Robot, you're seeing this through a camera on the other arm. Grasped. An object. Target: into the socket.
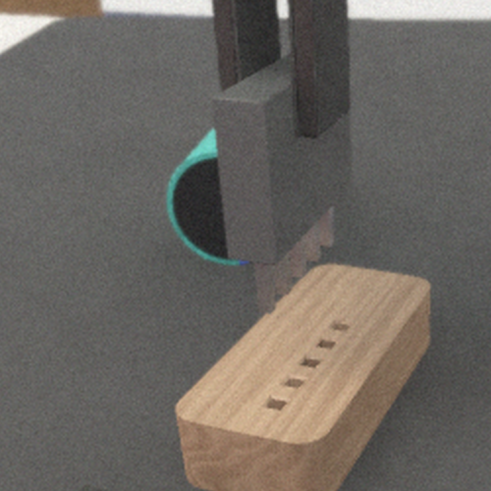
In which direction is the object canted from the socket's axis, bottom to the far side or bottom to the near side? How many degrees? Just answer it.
0°

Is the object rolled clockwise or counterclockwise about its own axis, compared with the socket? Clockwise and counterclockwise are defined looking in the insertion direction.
counterclockwise

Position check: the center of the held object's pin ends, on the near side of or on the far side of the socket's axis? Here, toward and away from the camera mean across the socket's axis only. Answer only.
far side

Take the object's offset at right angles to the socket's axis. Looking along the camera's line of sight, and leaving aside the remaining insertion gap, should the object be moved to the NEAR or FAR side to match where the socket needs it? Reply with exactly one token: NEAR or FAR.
NEAR
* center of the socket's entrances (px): (310, 361)
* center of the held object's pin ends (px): (299, 274)
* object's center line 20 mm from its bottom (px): (293, 177)
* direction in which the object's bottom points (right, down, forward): [-0.01, 0.84, 0.55]
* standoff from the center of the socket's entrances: 15.2 mm
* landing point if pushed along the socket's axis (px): (303, 341)
